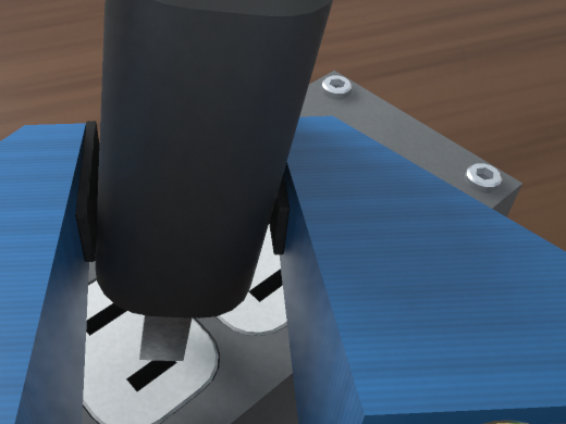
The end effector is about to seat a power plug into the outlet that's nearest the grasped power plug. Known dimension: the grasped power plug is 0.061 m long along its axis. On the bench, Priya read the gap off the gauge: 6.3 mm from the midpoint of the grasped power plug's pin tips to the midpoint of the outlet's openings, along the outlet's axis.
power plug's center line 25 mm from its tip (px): (178, 203)
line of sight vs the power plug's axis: 35.8°
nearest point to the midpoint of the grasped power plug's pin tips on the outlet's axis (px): (124, 320)
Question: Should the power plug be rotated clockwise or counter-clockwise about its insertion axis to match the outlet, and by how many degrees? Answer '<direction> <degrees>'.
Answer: counter-clockwise 37.4
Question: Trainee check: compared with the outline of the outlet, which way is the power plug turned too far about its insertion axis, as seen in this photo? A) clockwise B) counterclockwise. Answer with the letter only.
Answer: A
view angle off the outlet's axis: 32.5°
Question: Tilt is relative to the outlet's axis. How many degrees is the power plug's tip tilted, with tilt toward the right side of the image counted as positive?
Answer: -7.9°
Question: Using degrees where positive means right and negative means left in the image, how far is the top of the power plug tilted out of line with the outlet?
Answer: 7.9°
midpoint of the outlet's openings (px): (127, 343)
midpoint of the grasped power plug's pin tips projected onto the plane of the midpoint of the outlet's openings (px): (162, 343)
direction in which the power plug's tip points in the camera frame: [-0.14, 0.72, 0.68]
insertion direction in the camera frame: [0.00, 0.70, 0.71]
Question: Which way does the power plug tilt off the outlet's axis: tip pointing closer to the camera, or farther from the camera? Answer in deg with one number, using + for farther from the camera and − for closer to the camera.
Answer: -0.8
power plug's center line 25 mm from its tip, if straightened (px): (151, 207)
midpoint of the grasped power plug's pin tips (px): (161, 320)
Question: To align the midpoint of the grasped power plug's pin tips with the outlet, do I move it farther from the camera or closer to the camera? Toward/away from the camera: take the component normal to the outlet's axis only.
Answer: farther
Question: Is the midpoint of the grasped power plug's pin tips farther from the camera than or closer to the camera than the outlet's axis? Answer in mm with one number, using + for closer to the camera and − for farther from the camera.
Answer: 1.0
